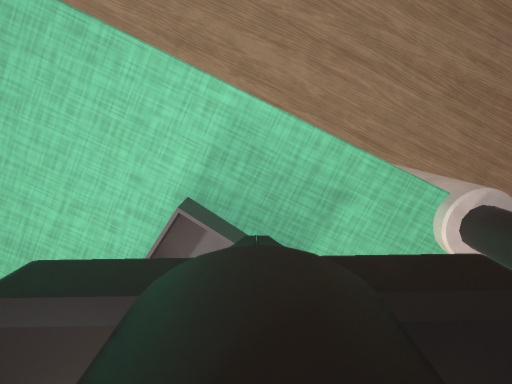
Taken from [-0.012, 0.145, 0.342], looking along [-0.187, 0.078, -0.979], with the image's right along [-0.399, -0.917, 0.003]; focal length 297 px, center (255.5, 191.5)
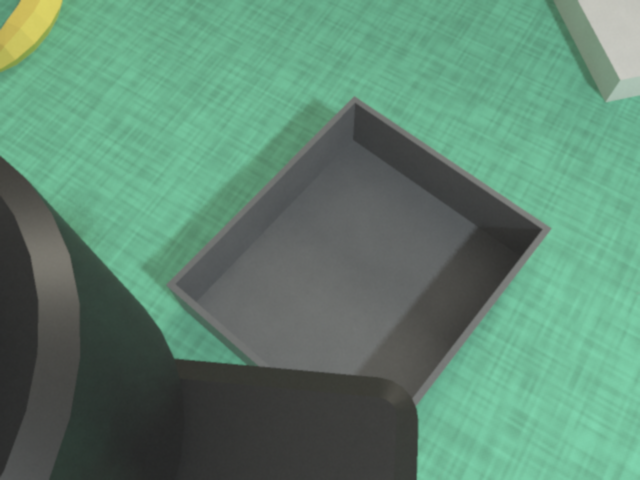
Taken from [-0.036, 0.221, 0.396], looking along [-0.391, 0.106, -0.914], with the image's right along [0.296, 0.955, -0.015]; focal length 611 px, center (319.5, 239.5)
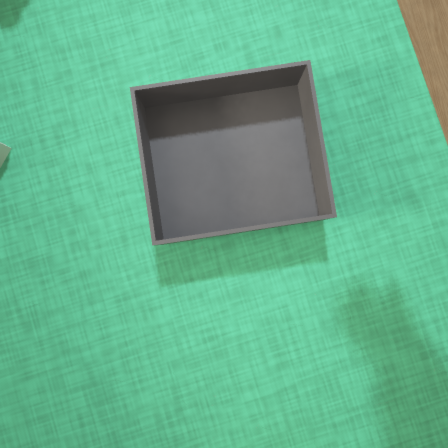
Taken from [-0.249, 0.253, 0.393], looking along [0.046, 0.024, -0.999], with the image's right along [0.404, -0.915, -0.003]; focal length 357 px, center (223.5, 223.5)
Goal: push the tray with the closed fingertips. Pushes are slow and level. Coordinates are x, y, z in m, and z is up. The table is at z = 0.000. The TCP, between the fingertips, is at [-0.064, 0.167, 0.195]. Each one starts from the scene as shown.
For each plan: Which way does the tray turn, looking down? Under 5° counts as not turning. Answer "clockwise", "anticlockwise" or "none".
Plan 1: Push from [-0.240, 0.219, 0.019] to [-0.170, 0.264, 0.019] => anticlockwise
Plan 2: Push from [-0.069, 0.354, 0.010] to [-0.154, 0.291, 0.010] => none
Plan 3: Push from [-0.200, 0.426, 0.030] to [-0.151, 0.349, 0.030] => clockwise
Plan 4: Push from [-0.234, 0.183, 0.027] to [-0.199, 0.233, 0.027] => none
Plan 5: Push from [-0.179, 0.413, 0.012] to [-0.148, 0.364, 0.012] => clockwise
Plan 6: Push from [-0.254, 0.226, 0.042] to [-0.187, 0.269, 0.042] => none
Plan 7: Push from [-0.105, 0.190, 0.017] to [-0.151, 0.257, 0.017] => none
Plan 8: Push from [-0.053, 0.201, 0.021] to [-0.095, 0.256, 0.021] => anticlockwise
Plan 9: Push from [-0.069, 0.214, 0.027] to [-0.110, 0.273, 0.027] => anticlockwise
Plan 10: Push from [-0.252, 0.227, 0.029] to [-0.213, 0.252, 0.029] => none
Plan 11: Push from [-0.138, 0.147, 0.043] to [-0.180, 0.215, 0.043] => clockwise
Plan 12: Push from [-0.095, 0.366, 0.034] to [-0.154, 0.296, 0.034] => none
